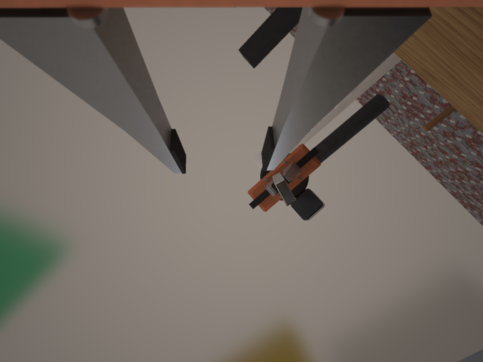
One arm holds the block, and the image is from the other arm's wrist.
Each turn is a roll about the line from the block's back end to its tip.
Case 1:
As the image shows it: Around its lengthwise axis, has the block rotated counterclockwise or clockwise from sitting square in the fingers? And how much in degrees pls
13 degrees clockwise

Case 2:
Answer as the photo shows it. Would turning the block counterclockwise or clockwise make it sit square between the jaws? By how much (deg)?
13 degrees counterclockwise
